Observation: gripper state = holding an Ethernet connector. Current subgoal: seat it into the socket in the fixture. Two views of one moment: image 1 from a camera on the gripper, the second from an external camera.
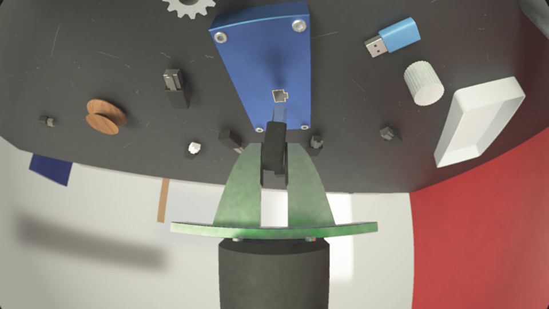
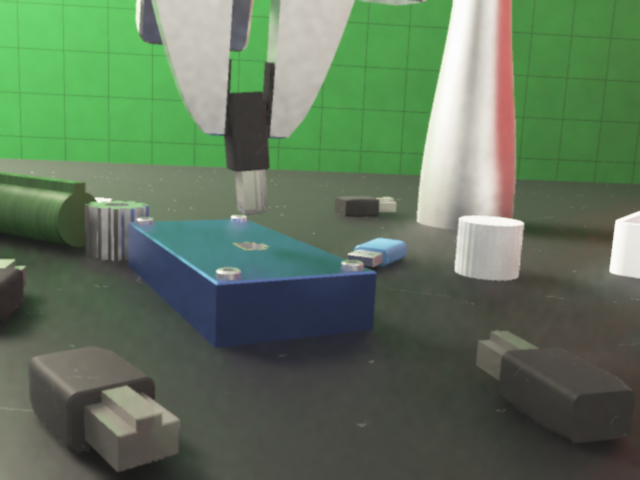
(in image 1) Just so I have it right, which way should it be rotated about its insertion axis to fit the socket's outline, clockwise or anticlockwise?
Anticlockwise
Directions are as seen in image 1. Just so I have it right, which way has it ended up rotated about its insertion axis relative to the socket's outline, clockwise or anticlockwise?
Clockwise
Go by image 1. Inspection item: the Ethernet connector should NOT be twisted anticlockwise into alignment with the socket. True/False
False
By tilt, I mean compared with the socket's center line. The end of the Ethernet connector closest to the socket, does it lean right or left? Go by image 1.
It leans right.
